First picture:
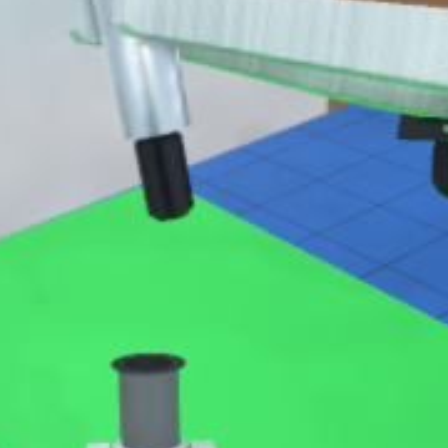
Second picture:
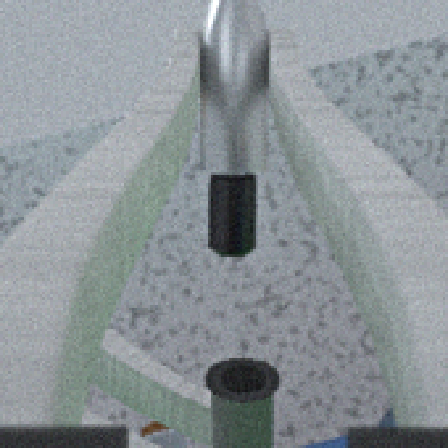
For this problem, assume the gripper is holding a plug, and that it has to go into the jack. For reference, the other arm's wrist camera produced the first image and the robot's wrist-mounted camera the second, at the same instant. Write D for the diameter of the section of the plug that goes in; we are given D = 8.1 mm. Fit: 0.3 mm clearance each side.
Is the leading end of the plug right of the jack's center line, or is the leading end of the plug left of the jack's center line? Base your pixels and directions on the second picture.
Left
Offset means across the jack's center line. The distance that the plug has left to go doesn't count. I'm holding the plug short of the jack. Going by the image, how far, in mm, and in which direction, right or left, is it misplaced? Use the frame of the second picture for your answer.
2 mm, left
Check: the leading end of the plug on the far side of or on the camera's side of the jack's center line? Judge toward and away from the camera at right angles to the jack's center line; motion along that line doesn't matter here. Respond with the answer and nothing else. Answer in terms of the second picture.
Camera's side
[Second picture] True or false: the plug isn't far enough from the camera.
True
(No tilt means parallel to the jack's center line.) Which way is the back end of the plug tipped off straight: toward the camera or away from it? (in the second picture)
The back end is tipped away from the camera.
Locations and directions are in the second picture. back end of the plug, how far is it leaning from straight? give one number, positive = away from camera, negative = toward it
+11°
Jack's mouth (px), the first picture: (148, 363)
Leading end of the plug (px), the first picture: (172, 216)
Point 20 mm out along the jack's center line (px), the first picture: (145, 250)
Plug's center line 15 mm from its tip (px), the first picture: (154, 124)
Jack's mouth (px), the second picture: (242, 379)
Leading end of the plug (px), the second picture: (232, 253)
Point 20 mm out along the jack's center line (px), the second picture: (242, 272)
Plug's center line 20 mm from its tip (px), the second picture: (233, 132)
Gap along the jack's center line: 2.6 cm
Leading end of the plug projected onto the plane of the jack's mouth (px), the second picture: (232, 393)
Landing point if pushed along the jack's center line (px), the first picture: (174, 361)
